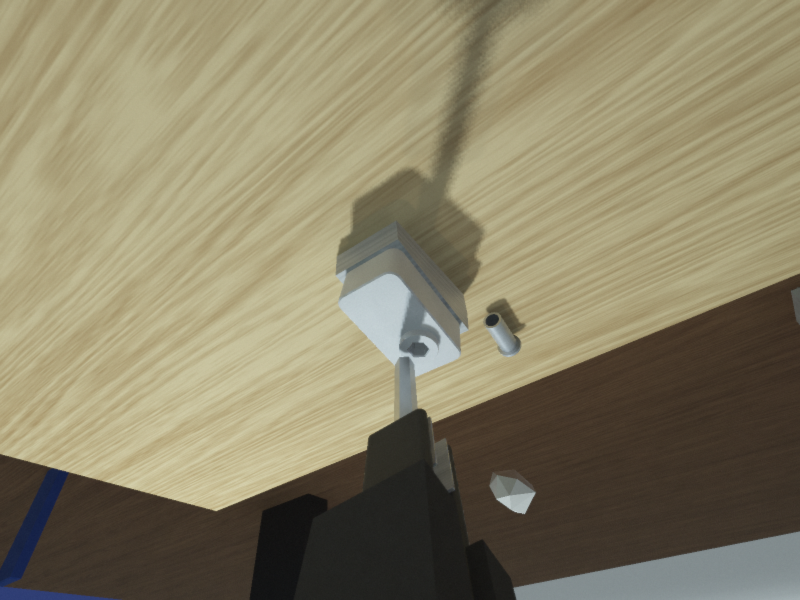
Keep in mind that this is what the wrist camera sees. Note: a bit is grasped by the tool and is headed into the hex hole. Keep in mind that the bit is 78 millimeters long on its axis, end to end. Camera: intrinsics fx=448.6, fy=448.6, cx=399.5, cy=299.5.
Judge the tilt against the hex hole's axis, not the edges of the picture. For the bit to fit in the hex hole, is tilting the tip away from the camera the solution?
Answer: No
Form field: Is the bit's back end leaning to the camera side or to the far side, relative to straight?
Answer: The back end leans 21° to the camera side.
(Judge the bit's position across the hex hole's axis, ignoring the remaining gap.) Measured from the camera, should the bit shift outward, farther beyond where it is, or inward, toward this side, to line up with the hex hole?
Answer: Inward
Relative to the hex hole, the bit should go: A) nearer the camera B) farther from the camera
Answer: A
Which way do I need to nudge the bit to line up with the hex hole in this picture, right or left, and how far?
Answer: Right, 6.6 mm
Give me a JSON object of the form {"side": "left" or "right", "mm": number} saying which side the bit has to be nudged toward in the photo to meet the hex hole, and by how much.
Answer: {"side": "right", "mm": 6.6}
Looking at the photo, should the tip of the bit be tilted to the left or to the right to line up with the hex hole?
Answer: To the right.
